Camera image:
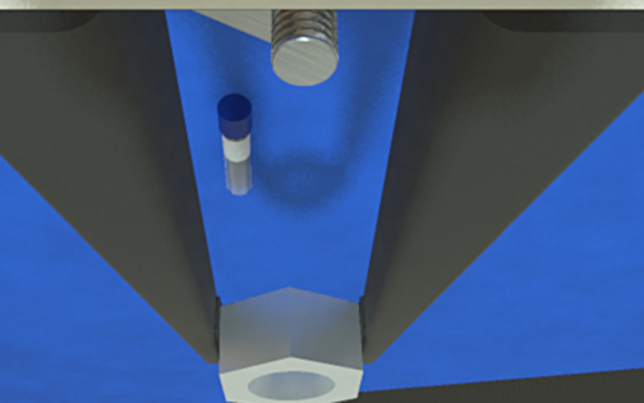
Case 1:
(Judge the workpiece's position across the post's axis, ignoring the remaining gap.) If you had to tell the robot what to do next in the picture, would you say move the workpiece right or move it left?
I'd say move it right.

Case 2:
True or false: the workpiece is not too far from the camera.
True

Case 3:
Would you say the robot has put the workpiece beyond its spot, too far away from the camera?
No

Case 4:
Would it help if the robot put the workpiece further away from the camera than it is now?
Yes
